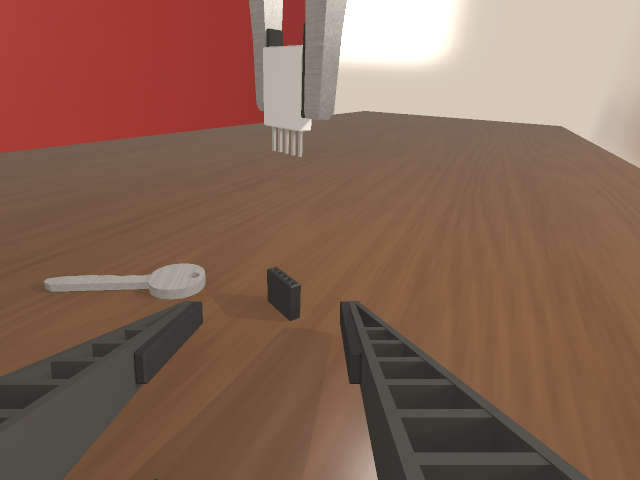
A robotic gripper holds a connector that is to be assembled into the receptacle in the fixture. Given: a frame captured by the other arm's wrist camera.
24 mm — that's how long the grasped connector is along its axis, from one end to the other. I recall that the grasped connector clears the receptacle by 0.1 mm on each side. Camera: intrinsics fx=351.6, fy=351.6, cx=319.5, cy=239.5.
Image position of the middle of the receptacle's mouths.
x=283, y=275

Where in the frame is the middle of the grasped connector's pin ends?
x=286, y=153

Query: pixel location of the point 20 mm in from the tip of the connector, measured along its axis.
x=287, y=66

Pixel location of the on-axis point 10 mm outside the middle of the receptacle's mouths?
x=283, y=247

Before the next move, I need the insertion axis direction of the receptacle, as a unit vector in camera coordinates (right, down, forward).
[-0.05, 0.91, 0.40]

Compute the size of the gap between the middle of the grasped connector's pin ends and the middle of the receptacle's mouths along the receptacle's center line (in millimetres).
39.1 mm

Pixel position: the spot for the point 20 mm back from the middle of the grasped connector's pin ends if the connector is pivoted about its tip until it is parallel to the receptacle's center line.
x=287, y=66

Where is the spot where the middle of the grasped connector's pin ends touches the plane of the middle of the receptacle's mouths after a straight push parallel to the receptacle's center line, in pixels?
x=285, y=285

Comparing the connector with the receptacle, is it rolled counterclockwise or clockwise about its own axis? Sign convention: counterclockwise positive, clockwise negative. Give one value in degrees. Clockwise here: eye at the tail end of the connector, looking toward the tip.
+7

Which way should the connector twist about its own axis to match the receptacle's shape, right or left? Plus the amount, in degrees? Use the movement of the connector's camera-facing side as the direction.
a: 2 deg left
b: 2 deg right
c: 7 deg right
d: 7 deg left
d

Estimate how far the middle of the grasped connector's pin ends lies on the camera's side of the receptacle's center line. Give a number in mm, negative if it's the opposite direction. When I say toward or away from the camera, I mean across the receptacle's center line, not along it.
+6.0

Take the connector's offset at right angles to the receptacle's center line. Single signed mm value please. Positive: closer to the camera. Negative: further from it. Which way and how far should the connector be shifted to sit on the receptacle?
-6.0

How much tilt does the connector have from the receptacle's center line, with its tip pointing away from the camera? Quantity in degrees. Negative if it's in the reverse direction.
0

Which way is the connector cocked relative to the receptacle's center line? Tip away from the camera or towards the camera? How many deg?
0 deg

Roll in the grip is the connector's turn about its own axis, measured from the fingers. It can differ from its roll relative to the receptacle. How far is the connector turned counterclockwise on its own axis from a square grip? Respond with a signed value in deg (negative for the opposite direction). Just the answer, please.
+7
